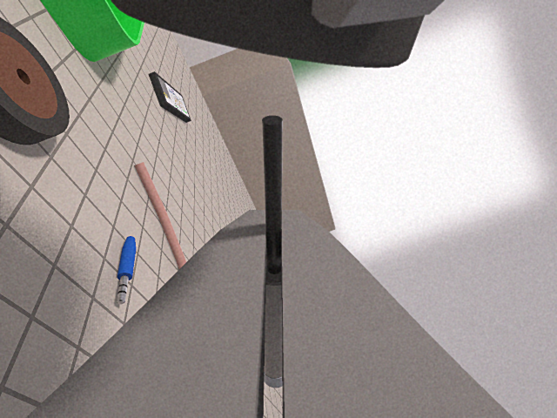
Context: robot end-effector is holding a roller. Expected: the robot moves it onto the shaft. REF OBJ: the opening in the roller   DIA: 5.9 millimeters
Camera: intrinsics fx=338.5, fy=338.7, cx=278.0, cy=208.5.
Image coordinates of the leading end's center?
(266, 29)
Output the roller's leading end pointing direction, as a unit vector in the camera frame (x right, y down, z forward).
[-0.18, 0.82, 0.55]
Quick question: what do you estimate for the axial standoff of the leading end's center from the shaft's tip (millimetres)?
17
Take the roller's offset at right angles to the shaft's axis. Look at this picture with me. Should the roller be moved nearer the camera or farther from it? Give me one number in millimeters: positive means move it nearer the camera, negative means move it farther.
-2 mm
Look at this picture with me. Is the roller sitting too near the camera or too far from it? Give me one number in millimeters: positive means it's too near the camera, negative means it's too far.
+2 mm
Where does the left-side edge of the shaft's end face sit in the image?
(262, 120)
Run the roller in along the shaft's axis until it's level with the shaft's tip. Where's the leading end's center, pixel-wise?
(268, 124)
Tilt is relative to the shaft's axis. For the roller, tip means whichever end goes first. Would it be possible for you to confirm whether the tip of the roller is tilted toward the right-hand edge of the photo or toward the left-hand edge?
It is tilted toward the left-hand edge.
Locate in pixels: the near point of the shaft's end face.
(272, 124)
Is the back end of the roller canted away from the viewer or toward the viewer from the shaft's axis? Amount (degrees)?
7.5° away
